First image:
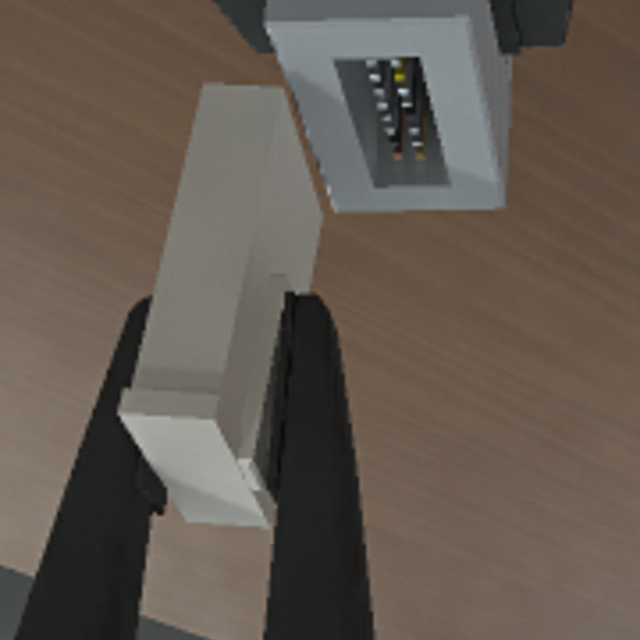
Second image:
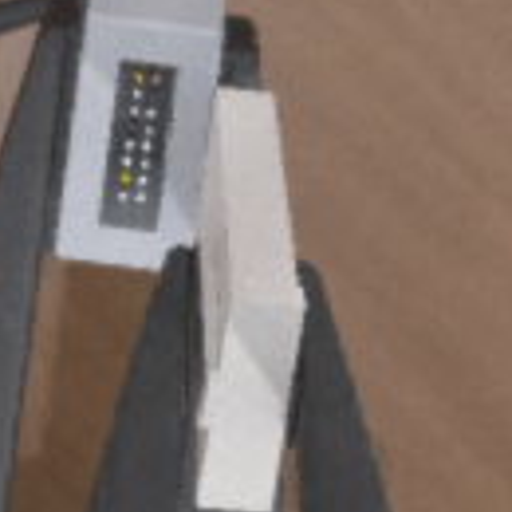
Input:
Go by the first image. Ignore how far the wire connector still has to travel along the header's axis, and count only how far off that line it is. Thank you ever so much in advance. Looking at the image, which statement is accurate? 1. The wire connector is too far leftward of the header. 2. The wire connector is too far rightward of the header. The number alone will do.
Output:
1
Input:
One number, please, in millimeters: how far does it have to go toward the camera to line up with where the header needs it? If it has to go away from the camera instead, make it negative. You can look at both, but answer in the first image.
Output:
+2.8 mm
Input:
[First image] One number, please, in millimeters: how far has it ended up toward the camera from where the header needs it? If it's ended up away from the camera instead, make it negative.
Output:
-2.8 mm
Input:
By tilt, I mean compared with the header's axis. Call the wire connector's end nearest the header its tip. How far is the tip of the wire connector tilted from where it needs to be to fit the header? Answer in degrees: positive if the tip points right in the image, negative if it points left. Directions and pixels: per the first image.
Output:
+5°
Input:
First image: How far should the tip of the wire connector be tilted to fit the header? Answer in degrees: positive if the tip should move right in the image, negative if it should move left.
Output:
-5°
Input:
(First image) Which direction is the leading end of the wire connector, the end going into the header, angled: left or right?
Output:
right
